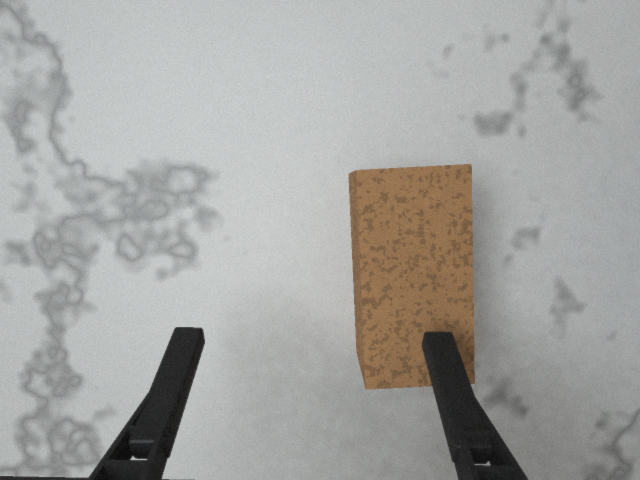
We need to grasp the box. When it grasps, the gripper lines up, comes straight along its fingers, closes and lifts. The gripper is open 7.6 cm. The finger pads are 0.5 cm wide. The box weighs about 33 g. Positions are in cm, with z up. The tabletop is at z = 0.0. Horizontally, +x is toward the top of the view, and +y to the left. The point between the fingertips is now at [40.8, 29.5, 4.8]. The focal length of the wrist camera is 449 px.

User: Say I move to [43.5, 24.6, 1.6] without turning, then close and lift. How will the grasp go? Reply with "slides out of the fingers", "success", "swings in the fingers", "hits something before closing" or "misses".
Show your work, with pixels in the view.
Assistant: Open fingertips: [342, 246] and [525, 250]
Their height above the table: 1.6 cm
Way in: clear.
The fingers overlap it by 2.6 cm from their tips.
Width at the pads: 4.0 cm
Once gripped, the pads press on it head-on.
Weight: about 33 g
Center of mass: [406, 270]
The pads can hold that.
Answer: success

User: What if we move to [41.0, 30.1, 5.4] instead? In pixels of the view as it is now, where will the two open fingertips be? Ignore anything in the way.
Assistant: [181, 335] and [408, 339]

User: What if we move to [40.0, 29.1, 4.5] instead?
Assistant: [220, 352] and [432, 356]

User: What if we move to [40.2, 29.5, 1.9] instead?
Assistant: [222, 325] and [405, 328]

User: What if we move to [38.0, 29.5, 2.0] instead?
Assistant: [223, 377] and [404, 380]
